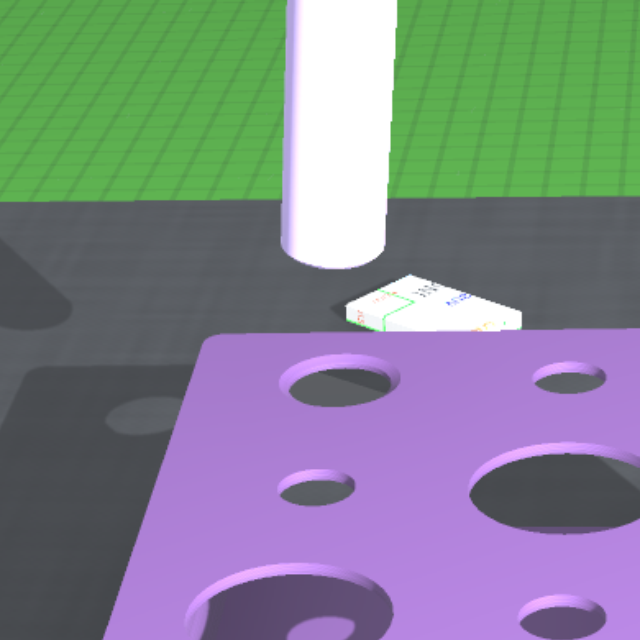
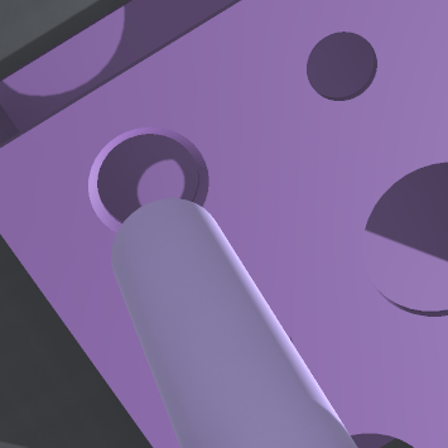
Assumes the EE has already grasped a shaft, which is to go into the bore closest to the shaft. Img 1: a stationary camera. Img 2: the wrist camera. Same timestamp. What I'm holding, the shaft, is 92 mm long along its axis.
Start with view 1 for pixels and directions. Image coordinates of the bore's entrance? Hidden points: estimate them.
x=339, y=379

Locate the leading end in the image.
x=332, y=247

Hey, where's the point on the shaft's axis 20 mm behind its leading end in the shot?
x=336, y=148

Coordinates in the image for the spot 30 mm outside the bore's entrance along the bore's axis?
x=331, y=235

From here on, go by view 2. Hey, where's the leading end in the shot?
x=165, y=249

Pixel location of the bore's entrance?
x=148, y=184

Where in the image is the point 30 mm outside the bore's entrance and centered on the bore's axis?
x=166, y=254

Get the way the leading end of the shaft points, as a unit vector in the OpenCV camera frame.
[-0.22, -0.23, 0.95]

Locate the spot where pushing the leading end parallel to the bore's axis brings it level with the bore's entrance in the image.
x=149, y=185

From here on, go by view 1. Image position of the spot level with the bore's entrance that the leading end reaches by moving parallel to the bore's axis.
x=339, y=380

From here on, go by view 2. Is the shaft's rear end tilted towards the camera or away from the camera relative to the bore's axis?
away

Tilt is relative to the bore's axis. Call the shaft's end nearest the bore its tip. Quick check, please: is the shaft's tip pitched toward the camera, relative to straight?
Yes

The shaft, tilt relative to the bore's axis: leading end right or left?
left

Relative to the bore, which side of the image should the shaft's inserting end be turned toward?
Right
